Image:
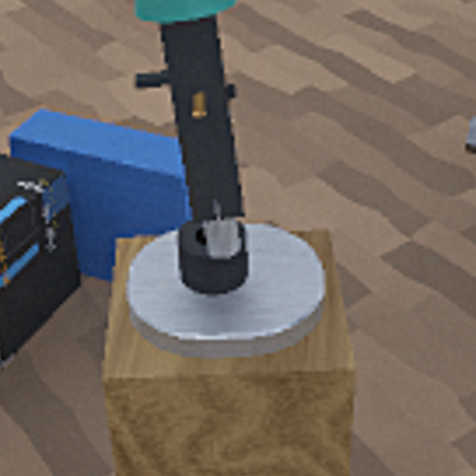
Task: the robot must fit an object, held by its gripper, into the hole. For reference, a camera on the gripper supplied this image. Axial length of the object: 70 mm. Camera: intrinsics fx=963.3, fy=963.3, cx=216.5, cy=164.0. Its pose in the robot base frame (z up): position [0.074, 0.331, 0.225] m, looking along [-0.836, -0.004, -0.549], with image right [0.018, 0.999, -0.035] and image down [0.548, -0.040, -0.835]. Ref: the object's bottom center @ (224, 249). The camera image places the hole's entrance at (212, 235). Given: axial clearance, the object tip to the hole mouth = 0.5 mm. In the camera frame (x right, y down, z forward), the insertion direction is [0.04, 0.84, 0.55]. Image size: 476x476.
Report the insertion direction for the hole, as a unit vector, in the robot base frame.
[0.00, 0.00, -1.00]
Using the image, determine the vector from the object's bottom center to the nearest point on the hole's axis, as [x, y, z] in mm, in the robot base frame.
[-4.2, -1.7, 0.0]
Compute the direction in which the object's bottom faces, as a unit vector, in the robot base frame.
[0.15, 0.10, -0.98]
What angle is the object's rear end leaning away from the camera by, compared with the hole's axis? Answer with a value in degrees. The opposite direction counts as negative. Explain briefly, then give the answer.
If it were straight, the object would be seen about 52° from end-on
It's seen about 60° from end-on
Its rear end leans 60 - 52 = 8° away from the camera, so its bottom points towards the camera
Answer: 8
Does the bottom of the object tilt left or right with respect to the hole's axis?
Right
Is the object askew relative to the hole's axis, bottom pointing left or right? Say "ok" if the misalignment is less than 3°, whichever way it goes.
Right
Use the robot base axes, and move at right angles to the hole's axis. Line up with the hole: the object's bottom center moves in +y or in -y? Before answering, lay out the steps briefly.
Move right ≈ -1.6 mm, along [-0.01, 1.00, 0.00]
Move away from the camera ≈ 4.2 mm, along [-1.00, -0.01, 0.00]
y: -1.6 × 1.0 + 4.2 × -0.01 = -1.6 mm
Answer: -y
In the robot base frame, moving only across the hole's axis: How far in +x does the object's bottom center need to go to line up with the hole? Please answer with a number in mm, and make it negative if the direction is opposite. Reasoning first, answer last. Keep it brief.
Move right ≈ -1.6 mm, along [-0.01, 1.00, 0.00]
Move away from the camera ≈ 4.2 mm, along [-1.00, -0.01, 0.00]
x: -1.6 × -0.01 + 4.2 × -1.0 = -4.2 mm
Answer: -4.2
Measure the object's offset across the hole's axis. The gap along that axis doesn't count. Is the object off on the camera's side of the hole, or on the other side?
the camera's side
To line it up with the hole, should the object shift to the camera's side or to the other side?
the other side
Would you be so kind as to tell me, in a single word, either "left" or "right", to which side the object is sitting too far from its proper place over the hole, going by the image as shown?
right
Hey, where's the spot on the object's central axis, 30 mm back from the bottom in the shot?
(191, 44)
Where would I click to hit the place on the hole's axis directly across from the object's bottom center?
(211, 232)
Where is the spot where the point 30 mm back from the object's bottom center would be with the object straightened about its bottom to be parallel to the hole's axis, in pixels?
(216, 55)
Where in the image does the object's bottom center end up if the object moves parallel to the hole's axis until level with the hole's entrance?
(224, 252)
